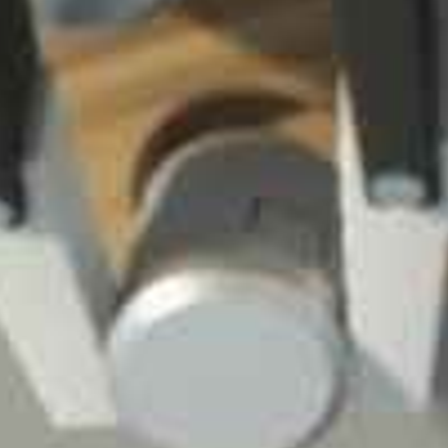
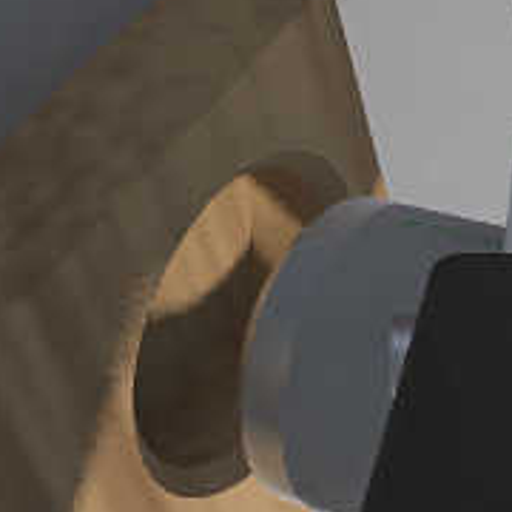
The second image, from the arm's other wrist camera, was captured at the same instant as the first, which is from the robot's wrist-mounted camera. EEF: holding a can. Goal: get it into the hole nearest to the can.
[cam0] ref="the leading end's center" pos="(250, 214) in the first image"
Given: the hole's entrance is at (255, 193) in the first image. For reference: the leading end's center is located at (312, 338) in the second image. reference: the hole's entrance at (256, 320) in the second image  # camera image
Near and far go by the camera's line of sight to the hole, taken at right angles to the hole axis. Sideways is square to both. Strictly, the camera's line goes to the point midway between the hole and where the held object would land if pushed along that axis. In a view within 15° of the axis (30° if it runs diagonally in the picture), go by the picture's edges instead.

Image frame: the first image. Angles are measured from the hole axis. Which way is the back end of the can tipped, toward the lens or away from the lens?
Away from the lens

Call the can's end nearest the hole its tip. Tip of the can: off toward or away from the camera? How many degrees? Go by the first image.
Toward, 3°

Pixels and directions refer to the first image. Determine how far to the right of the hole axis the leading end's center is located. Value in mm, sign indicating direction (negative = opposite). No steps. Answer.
0.1

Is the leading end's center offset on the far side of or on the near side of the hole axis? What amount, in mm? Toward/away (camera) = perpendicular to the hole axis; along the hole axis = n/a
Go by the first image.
Far side, 0.2 mm

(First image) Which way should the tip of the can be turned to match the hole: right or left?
Right

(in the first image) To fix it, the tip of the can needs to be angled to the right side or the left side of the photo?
It needs to be angled to the right side.
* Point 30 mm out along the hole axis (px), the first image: (228, 299)
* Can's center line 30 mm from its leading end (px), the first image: (231, 339)
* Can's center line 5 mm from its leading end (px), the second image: (360, 351)
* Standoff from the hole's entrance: 6.0 mm
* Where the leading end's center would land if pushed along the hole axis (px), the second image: (257, 319)
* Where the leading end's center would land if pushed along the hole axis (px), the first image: (255, 195)

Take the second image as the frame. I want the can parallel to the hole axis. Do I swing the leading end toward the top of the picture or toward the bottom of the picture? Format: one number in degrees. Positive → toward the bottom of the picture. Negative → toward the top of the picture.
-3

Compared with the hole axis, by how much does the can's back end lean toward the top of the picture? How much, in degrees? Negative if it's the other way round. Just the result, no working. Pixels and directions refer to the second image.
3
